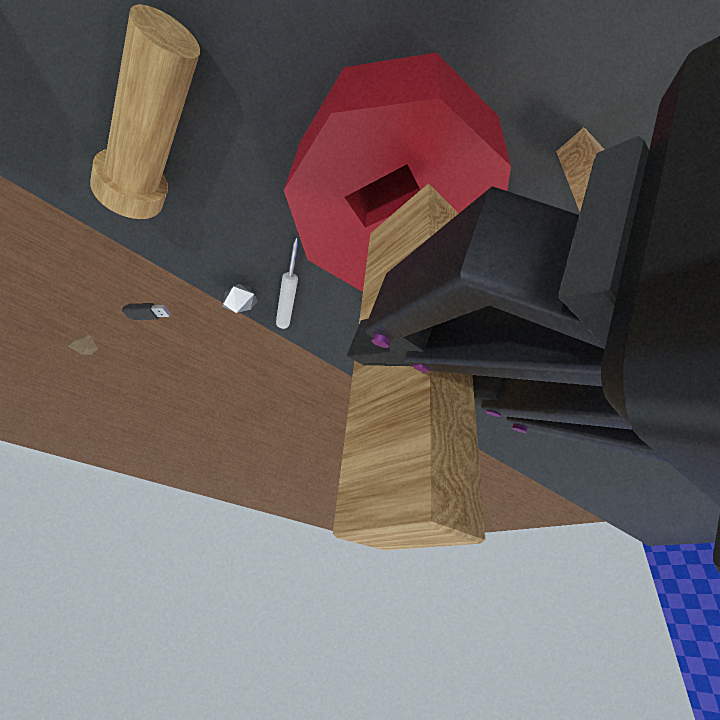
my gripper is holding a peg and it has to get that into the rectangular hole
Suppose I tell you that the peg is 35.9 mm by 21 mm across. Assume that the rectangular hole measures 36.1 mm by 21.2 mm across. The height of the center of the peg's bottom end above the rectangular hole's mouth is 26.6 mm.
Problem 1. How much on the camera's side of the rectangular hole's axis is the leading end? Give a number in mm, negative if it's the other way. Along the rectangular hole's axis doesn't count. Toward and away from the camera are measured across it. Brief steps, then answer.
Leading end at (413, 222), rectangular hole at (384, 198)
Gap along the axis ≈ 26.6 mm
Pushed straight in, it lands at (413, 190)
Its miss has a component of 8.7 px nearer to the camera
Scale that way ≈ 1.81 px/mm
Offset = 8.7 / 1.81 = 4.8 mm
Final answer: 4.8
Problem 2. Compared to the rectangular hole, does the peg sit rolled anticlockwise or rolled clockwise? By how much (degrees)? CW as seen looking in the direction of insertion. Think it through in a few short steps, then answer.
Across its leading end, its midline runs from (387, 243) to (442, 199)
Matched to the rectangular hole, that would run from (381, 236) to (448, 207)
So it's rolled about 17° anticlockwise
Final answer: anticlockwise, 17°
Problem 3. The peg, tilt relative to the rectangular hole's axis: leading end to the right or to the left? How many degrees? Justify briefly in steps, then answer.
Leading end at (413, 222)
50 mm back along its center line: (411, 302)
If it were straight, that would be at (412, 302)
The difference has a component of 1.3 px to the left
At about 2.58 px/mm, that's 1.3 / 2.58 = 0.5 mm
Its tail end leans asin(0.5 / 50) = 1° that way, so its leading end points to the right
Final answer: right, 1°
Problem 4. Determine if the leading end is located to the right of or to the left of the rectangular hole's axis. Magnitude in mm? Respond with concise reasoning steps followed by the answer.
Leading end at (413, 222), rectangular hole at (384, 198)
Gap along the axis ≈ 26.6 mm
Pushed straight in, it lands at (413, 190)
Its miss has a component of 28.7 px to the right
Scale that way ≈ 1.97 px/mm
Offset = 28.7 / 1.97 = 14.6 mm
Final answer: right, 14.6 mm
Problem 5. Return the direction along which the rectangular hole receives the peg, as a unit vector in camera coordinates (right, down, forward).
[0.08, -0.82, 0.57]
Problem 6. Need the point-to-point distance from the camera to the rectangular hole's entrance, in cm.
21.7 cm
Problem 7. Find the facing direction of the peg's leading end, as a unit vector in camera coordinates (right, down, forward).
[0.09, -0.82, 0.56]
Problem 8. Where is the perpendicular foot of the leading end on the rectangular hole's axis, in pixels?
(381, 231)
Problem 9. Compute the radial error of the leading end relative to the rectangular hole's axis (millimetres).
15.3 mm
